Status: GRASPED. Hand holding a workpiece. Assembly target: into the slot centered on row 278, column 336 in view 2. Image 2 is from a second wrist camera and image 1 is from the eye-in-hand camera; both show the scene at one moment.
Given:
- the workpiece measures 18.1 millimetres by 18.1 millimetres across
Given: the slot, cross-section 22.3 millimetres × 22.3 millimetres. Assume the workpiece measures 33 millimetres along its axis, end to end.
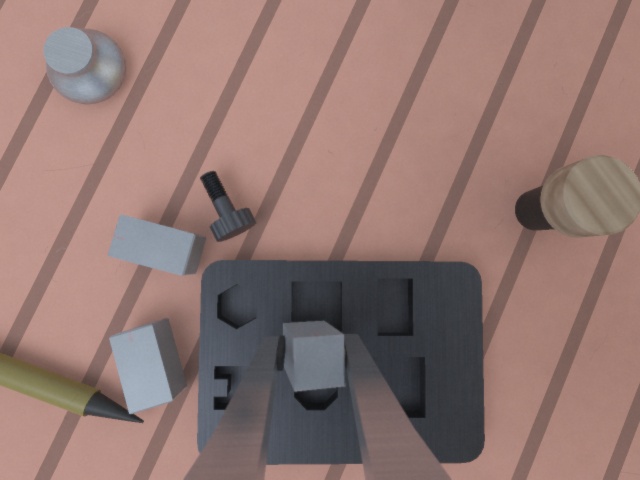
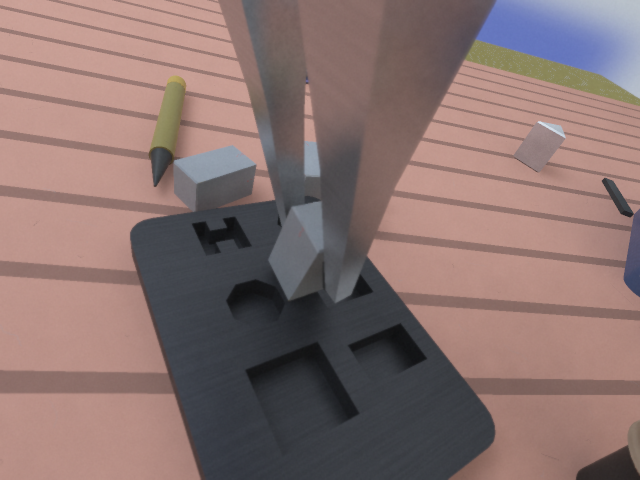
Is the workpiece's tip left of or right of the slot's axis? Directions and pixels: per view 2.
Left

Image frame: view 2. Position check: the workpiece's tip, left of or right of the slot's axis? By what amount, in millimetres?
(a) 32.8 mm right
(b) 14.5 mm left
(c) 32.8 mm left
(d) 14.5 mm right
b

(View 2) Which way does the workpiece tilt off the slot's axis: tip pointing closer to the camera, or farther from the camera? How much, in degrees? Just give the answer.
Farther, 7 degrees

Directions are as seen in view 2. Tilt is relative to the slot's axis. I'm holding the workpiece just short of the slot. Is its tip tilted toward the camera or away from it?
Away from the camera.

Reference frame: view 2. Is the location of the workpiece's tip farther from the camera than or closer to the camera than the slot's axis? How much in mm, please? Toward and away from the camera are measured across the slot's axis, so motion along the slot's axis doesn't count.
Closer, 7.2 mm

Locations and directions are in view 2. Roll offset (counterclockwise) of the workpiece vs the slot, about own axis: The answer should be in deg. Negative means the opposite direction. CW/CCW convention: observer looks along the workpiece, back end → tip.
2

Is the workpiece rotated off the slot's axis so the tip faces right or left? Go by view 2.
Left

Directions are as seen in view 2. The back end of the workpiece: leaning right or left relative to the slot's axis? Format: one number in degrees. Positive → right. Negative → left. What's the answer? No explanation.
8
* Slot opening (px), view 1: [316, 306]
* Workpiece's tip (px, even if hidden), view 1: [303, 342]
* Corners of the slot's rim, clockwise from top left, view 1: [291, 281], [342, 281], [341, 332], [291, 332]
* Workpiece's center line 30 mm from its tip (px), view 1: [318, 360]
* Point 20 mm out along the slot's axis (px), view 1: [317, 313]
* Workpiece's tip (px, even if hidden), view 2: [298, 274]
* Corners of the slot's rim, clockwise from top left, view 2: [299, 264], [344, 252], [373, 292], [327, 307]
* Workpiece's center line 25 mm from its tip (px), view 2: [320, 236]
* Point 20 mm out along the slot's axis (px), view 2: [352, 243]
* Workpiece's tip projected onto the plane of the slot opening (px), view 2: [297, 277]
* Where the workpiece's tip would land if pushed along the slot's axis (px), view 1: [303, 341]

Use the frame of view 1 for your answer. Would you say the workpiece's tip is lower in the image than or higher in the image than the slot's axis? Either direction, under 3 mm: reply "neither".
Lower

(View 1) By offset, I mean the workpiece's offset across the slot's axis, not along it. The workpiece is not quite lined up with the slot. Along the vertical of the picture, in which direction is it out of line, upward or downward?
Downward
